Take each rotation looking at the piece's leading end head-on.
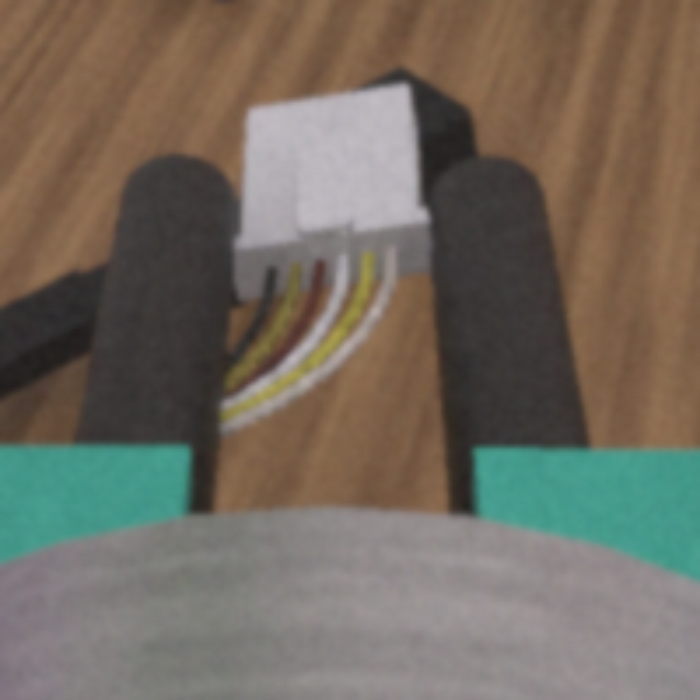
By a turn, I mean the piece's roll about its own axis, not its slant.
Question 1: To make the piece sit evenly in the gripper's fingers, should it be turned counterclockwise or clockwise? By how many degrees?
11° counterclockwise
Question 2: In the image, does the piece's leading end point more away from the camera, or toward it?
Away
